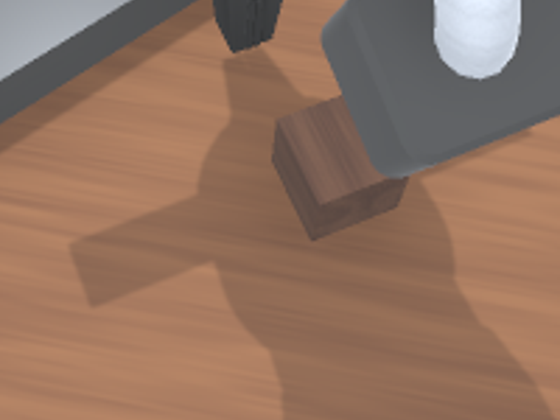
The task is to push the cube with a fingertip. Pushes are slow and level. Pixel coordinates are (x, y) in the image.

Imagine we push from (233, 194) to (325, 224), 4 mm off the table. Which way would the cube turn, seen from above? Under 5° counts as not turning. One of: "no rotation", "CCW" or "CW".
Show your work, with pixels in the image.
In the image, it goes mostly right.
The center of mass is at (338, 164). Projected to the push's height, it's at (335, 178).
The push's line passes below the center of mass.
Pushing right, below the center of mass, turns it counterclockwise.
Answer: CCW
